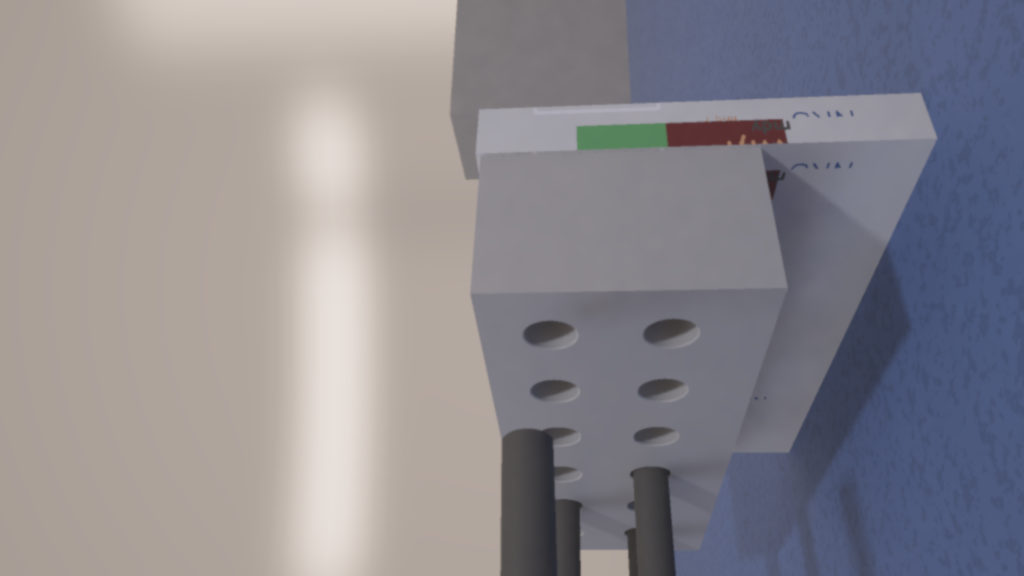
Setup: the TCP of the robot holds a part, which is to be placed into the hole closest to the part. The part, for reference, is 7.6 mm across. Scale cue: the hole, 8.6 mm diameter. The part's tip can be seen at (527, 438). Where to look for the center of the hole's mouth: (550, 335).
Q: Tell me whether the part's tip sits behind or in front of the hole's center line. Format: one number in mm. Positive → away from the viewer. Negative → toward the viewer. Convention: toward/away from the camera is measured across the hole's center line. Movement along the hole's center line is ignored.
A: -3
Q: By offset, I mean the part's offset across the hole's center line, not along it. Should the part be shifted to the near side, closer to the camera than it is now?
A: No
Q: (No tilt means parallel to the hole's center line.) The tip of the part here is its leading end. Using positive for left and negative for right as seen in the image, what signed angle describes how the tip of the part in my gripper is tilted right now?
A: 2°
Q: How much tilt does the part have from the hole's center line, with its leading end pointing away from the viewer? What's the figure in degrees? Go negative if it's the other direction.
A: +1
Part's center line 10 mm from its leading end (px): (528, 504)
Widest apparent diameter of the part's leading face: 52 px
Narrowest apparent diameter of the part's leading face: 23 px
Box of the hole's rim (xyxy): [523, 321, 576, 349]
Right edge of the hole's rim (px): (576, 336)
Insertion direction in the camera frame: [0.03, -0.82, 0.57]
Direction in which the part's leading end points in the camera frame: [0.00, -0.81, 0.59]
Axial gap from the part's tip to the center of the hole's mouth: 20 mm
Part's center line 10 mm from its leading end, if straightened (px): (525, 505)
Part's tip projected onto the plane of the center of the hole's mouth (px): (530, 325)
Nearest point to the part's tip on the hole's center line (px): (549, 447)
